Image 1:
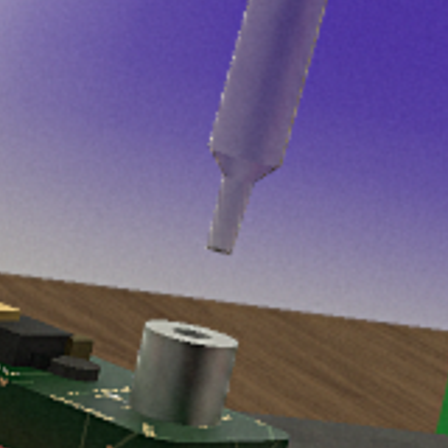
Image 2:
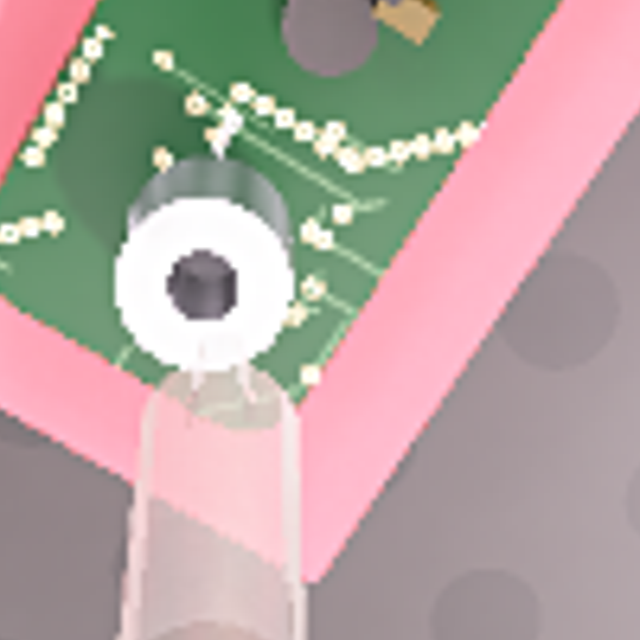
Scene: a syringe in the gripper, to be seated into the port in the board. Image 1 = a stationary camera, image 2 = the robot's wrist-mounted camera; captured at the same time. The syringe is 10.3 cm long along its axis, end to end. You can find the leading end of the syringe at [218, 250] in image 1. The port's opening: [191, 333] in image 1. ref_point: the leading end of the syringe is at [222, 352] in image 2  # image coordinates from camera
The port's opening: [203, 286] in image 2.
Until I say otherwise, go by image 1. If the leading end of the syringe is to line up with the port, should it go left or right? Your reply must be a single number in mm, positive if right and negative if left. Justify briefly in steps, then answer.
Tip at [218, 250], port at [191, 333]
Gap along the axis ≈ 10.6 mm
Pushed straight in, it lands at [200, 333]
Its miss has a component of 7.8 px right
Scale that way ≈ 8.14 px/mm
Offset = 7.8 / 8.14 = 1.0 mm
=> -1.0
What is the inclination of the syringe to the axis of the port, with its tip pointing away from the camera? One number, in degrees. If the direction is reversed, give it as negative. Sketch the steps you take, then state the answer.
If it were straight, the syringe would be seen about 81° from end-on
It's seen about 82° from end-on
Its back end leans 82 - 81 = 1° away from the camera, so its tip points towards the camera
=> -1
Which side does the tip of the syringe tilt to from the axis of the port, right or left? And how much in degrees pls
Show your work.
Tip at [218, 250]
30 mm back along its center line: [283, 17]
If it were straight, that would be at [271, 14]
The difference has a component of 11.6 px right
At about 8.19 px/mm, that's 11.6 / 8.19 = 1.4 mm
Its back end leans asin(1.4 / 30) = 3° that way, so its tip points left
=> Left, 3°
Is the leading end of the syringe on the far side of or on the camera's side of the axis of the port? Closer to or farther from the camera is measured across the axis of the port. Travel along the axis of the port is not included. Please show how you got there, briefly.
Image 1: tip at [218, 250], port at [191, 333]
Image 2: tip at [222, 352], port at [203, 286]
Let g be the gap along the axis, d the offset away from image 1's camera, and s the offset to the right in image 1
s ≈ 1.0 mm
In image 1 it looks 10.7 mm out along the axis: 0.98 g + 0.18 d = 10.7
In image 2 it looks 1.7 mm across the axis (right is positive): 0.96 d + 0.29 s = 1.7
Solving: g = 10.6 mm, d = 1.5 mm
=> Far side
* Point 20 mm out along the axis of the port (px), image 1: [227, 177]
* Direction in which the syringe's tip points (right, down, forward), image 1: [-0.27, 0.96, 0.10]
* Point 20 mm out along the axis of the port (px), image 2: [189, 395]
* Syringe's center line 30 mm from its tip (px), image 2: [214, 573]
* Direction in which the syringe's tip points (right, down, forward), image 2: [0.00, -0.58, 0.82]
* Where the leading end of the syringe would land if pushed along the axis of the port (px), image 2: [228, 297]
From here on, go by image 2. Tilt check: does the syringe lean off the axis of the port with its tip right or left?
Left
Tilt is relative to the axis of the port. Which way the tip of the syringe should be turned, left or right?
It should be turned to the right.
